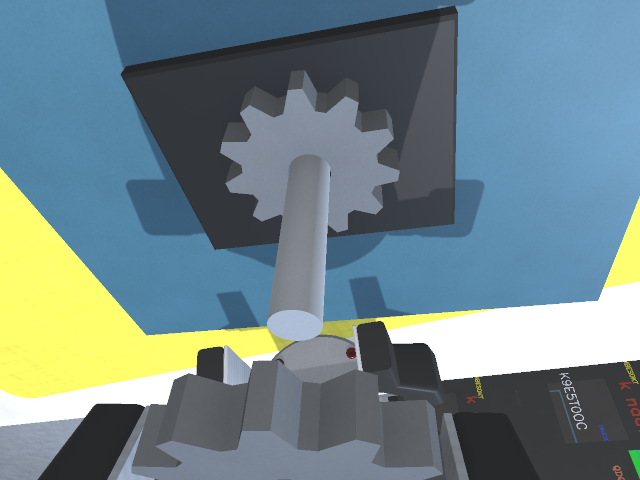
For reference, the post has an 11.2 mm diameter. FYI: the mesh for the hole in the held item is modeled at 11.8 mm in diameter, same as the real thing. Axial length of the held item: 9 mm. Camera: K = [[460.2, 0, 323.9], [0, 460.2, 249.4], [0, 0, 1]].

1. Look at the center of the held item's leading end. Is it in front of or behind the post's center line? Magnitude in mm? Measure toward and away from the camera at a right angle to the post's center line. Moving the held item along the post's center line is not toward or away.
1 mm behind
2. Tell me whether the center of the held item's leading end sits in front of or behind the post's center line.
behind
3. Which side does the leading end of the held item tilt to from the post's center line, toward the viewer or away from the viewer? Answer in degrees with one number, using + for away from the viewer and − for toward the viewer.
0
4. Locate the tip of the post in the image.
(294, 326)
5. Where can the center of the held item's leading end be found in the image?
(296, 431)
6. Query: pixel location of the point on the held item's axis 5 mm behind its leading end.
(293, 462)
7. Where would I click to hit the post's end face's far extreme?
(293, 340)
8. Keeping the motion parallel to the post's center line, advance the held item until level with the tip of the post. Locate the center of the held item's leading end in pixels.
(304, 328)
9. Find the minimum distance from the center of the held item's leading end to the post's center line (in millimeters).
2
